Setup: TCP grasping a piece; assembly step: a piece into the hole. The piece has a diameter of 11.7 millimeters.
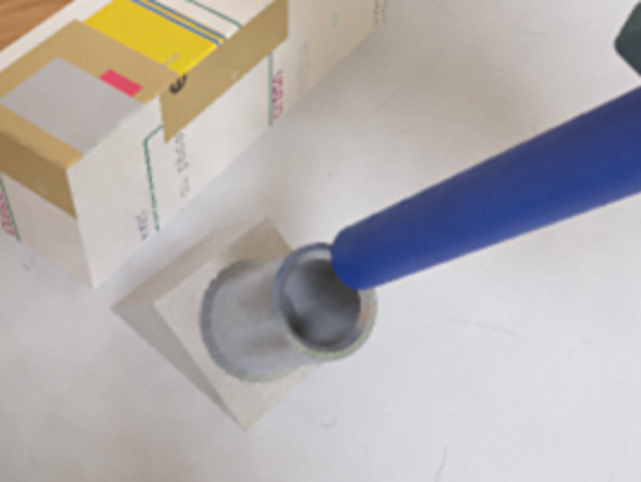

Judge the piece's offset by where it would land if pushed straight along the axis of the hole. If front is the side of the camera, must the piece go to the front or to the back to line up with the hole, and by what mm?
To the front, 8.1 mm.

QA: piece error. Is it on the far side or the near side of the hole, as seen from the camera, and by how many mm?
Far side, 8.1 mm

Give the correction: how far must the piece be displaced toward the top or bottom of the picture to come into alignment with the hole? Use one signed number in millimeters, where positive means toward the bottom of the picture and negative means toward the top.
+5.4 mm

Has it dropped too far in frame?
No

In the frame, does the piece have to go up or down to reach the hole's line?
It has to go down in the frame.

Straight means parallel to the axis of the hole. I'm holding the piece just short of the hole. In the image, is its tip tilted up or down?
Down
